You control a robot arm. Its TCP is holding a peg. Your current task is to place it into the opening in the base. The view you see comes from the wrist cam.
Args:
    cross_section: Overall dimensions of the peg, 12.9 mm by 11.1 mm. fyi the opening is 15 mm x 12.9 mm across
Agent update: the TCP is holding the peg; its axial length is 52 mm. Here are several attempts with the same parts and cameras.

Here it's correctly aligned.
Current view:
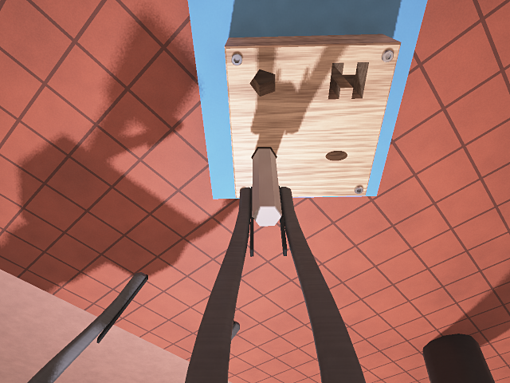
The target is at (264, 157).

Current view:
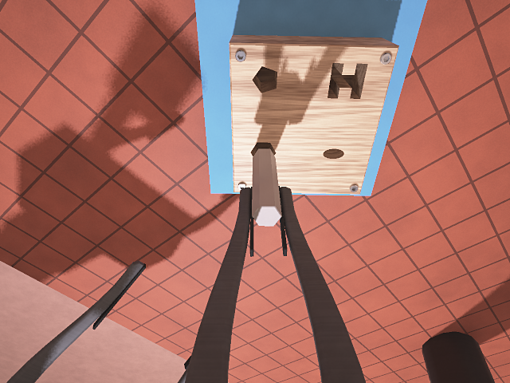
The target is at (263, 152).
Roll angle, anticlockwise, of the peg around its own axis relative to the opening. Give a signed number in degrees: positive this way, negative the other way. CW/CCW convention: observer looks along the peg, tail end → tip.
0

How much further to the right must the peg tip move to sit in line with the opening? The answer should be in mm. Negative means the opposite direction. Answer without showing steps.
0

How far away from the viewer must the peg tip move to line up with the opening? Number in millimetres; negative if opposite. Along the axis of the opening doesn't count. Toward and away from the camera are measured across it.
0
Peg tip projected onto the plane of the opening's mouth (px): (263, 152)
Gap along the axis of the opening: 5 mm

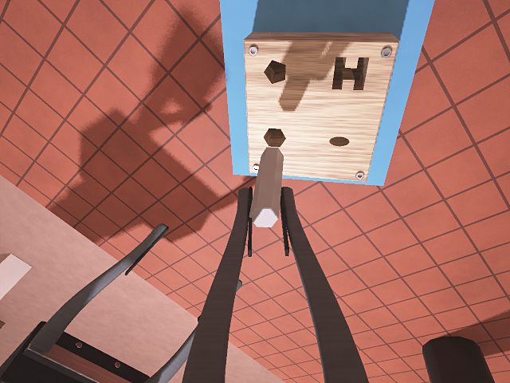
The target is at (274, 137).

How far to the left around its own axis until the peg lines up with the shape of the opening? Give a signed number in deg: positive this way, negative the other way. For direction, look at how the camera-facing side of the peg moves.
-1

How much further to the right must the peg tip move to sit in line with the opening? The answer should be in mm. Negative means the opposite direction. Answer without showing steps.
-1

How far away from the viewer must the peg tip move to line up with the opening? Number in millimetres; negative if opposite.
4
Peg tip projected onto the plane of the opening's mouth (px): (278, 133)
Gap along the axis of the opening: 30 mm

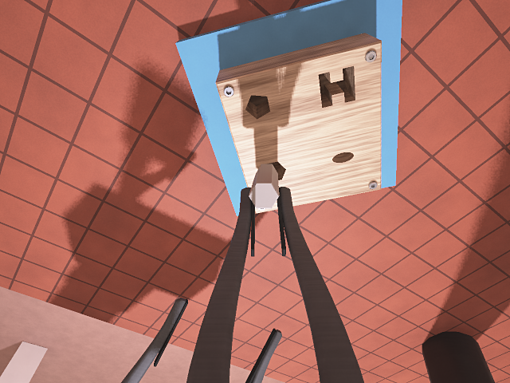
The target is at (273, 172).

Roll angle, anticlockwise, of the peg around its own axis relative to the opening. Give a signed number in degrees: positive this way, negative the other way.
-12

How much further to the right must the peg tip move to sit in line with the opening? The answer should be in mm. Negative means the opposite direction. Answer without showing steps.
4

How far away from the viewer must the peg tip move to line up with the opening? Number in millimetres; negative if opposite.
2
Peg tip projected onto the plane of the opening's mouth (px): (266, 170)
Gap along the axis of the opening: 3 mm

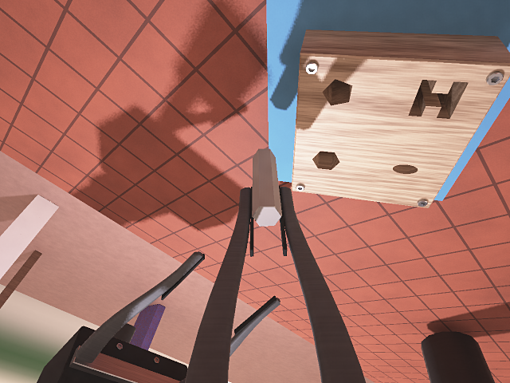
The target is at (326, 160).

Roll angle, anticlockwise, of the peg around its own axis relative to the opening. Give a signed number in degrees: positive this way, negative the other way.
0

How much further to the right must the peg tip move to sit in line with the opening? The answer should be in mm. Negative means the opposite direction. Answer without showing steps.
34

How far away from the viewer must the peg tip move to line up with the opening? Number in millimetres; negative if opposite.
-4
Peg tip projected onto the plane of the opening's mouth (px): (264, 154)
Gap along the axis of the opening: 2 mm

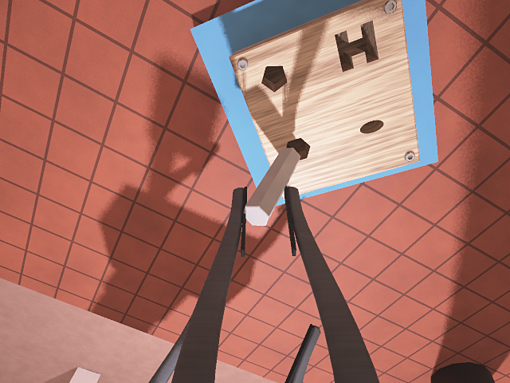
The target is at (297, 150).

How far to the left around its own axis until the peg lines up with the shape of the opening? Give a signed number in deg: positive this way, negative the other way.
5

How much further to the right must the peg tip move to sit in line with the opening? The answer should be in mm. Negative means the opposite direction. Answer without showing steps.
5

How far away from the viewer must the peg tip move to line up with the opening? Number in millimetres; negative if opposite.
-2
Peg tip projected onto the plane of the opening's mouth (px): (289, 153)
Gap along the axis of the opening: 4 mm

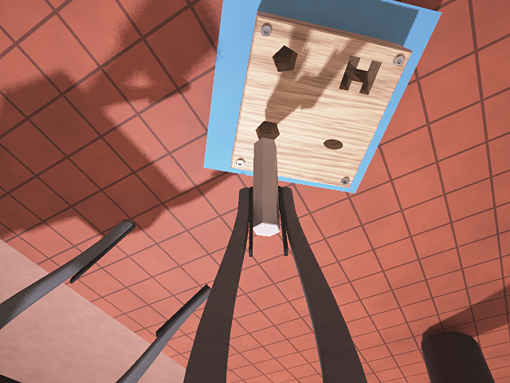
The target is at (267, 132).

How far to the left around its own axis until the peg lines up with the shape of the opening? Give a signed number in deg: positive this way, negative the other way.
4

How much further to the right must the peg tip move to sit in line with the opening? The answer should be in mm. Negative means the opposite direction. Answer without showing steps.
2

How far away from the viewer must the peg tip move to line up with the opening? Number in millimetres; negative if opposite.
1
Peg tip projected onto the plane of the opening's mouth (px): (264, 131)
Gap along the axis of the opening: 18 mm

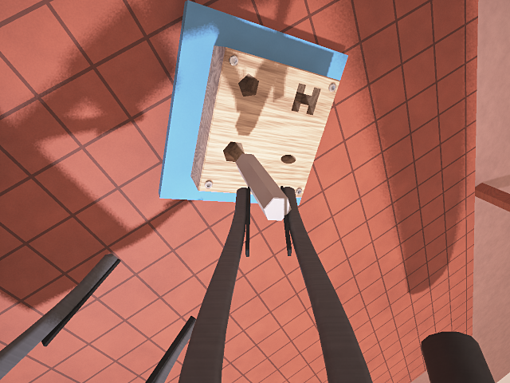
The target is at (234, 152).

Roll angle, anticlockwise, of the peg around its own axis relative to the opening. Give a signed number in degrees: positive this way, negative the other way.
4

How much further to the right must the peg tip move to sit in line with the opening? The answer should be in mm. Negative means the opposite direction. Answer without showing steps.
1

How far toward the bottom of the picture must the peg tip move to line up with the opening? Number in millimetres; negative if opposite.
2
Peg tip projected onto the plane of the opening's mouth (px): (233, 149)
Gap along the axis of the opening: 23 mm
